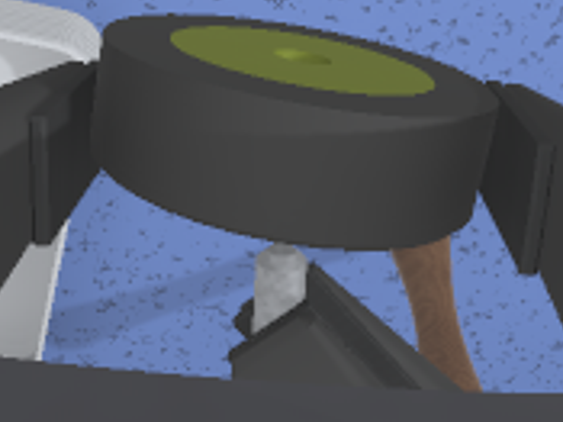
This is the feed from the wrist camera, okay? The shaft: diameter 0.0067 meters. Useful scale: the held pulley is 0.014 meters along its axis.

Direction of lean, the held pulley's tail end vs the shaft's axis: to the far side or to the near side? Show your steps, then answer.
If it were straight, the held pulley would be seen about 67° from end-on
It's seen about 72° from end-on
Its tail end leans 72 - 67 = 5° to the far side, so its leading end points to the near side
So: far side
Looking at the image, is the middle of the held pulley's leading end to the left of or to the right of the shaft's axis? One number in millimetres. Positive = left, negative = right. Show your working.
Leading end at (282, 171), shaft at (282, 249)
Gap along the axis ≈ 11.7 mm
Pushed straight on, it lands at (278, 255)
Its miss has a component of 3.2 px left
Scale that way ≈ 7.76 px/mm
Offset = 3.2 / 7.76 = 0.4 mm
So: 0.4
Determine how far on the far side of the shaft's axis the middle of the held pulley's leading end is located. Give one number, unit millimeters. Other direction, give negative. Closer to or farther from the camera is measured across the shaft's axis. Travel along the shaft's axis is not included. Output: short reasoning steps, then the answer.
Leading end at (282, 171), shaft at (282, 249)
Gap along the axis ≈ 11.7 mm
Pushed straight on, it lands at (278, 255)
Its miss has a component of 6.4 px to the near side
Scale that way ≈ 3.7 px/mm
Offset = 6.4 / 3.7 = 1.7 mm
So: -1.7
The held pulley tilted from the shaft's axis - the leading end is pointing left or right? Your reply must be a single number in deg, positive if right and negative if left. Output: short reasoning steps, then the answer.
Leading end at (282, 171)
10 mm back along its center line: (296, 92)
If it were straight, that would be at (285, 93)
The difference has a component of 11.3 px right
At about 8.39 px/mm, that's 11.3 / 8.39 = 1.3 mm
Its tail end leans asin(1.3 / 10) = 7° that way, so its leading end points left
So: -7
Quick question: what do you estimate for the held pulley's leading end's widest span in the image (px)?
388
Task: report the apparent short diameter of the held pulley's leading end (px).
123
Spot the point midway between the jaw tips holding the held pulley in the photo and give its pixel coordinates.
(292, 122)
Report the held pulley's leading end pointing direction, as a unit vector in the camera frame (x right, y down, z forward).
[-0.13, 0.94, 0.30]
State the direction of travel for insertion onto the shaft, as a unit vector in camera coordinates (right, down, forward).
[0.01, 0.93, 0.37]
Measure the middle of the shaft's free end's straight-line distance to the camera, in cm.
11.9 cm
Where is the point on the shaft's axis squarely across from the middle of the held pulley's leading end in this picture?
(286, 166)
